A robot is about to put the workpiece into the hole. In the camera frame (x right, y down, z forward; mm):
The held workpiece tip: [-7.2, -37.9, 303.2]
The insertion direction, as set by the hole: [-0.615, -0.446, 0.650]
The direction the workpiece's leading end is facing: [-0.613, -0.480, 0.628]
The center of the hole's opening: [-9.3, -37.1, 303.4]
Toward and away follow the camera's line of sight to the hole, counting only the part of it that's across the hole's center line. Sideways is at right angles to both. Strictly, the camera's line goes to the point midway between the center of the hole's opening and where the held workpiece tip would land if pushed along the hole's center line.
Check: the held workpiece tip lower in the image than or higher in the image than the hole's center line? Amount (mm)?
1.8 mm higher
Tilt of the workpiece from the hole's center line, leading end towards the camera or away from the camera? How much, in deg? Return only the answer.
1° towards
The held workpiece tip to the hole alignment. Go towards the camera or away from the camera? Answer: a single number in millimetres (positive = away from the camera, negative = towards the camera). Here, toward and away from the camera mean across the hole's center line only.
-0.9
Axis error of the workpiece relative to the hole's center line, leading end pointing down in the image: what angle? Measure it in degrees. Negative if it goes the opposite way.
-2
